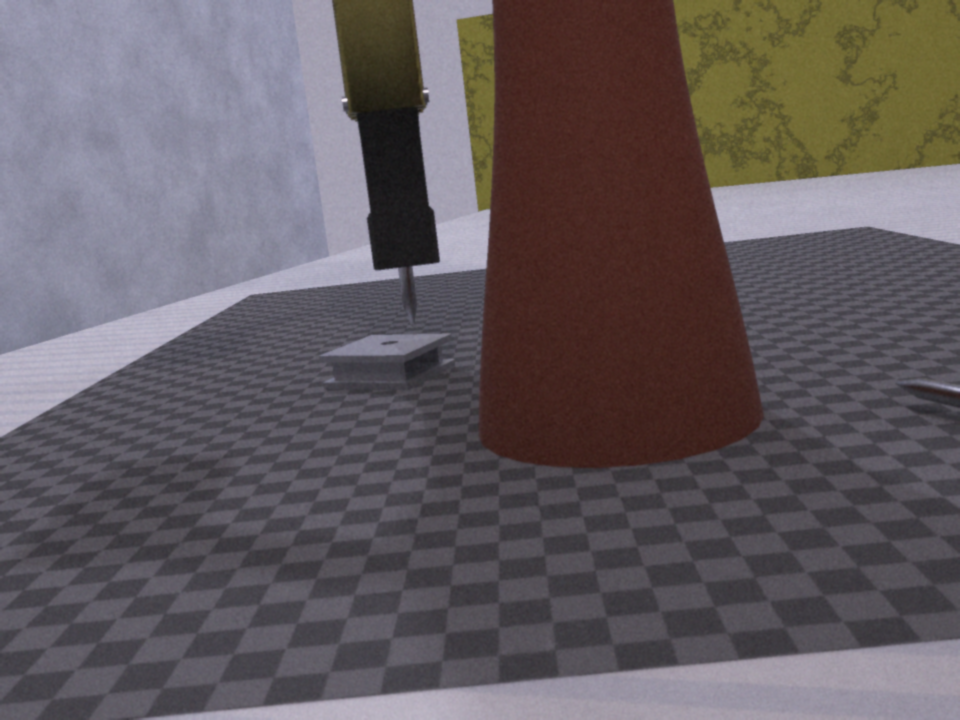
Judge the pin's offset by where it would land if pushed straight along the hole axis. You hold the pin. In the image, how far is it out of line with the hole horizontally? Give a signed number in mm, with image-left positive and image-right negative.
-9 mm
